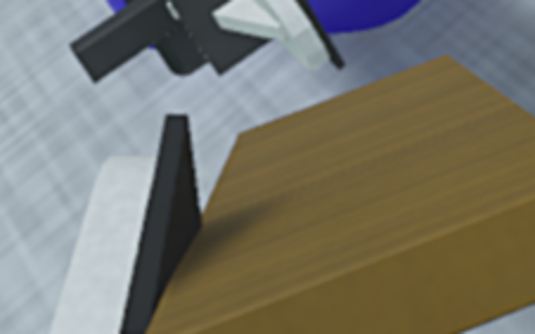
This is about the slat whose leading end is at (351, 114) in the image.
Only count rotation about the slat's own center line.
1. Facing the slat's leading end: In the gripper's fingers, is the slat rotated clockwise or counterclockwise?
clockwise
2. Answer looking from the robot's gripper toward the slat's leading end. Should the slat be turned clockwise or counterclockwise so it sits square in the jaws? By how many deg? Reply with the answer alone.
20° clockwise
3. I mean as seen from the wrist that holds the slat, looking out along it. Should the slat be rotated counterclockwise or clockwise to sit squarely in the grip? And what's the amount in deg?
20° clockwise
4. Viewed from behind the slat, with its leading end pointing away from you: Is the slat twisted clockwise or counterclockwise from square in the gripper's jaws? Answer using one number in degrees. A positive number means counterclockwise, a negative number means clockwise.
+20
